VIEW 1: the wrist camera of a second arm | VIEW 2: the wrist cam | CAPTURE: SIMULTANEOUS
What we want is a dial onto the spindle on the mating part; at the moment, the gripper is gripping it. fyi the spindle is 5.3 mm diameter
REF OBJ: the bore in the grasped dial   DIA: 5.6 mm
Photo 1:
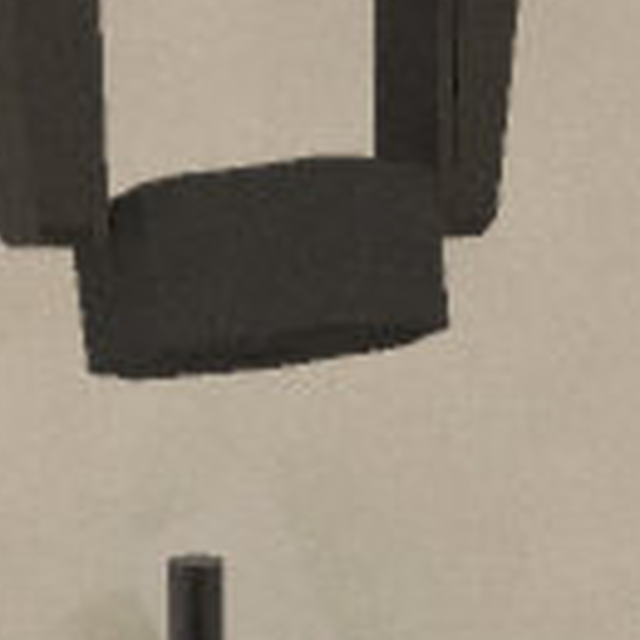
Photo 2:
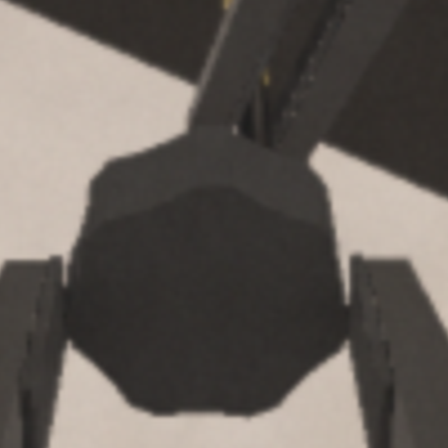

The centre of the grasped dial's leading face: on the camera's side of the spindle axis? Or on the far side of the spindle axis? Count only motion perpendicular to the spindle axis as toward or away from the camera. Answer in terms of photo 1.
Far side
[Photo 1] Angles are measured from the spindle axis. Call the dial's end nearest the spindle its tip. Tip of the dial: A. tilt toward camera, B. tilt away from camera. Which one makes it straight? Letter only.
B
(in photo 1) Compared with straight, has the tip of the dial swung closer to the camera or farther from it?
closer
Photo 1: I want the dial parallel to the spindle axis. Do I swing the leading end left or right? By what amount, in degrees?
7° left
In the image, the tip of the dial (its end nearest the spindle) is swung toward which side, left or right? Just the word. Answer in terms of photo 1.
right
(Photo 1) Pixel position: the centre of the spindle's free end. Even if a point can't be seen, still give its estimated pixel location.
(196, 560)
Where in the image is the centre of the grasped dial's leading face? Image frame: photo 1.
(268, 354)
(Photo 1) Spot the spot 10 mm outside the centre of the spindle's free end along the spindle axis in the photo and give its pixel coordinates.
(196, 452)
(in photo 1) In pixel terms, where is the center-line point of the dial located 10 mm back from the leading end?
(255, 240)
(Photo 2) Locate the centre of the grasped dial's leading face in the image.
(206, 244)
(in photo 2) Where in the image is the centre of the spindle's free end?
(261, 195)
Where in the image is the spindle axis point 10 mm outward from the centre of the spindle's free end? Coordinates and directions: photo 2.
(264, 220)
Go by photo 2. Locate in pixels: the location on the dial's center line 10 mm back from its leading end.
(208, 292)
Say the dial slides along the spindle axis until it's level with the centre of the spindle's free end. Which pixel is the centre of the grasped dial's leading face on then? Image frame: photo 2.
(206, 196)
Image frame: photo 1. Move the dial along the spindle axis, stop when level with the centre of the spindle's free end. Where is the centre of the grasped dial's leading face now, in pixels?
(265, 552)
